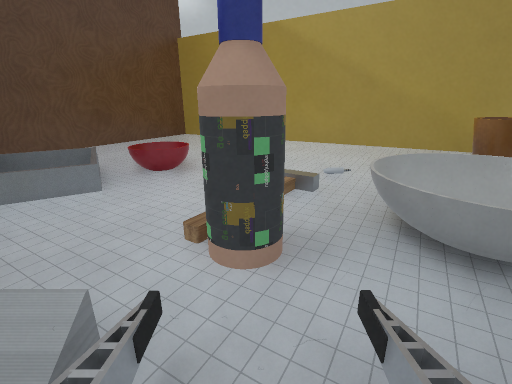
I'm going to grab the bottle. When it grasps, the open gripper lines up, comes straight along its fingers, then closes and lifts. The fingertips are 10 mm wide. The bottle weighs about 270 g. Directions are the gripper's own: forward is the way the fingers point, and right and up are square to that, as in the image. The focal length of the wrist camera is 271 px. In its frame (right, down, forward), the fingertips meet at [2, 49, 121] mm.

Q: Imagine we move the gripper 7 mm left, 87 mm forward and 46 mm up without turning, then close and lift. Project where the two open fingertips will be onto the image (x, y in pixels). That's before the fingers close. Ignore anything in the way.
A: [185, 160] and [310, 159]

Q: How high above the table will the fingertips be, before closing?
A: 74 mm

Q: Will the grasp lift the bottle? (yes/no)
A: yes

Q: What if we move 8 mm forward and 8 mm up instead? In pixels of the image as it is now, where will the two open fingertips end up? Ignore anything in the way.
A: [165, 276] and [353, 275]

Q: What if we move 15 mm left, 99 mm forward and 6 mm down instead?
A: [184, 221] and [294, 221]
